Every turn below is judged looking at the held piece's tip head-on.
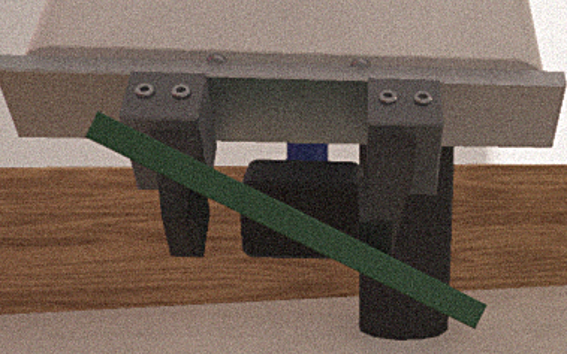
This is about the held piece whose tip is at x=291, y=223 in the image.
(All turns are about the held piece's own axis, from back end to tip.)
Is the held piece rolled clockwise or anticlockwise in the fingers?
clockwise
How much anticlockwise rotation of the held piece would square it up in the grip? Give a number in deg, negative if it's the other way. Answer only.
26
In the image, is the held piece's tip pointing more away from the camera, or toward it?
toward
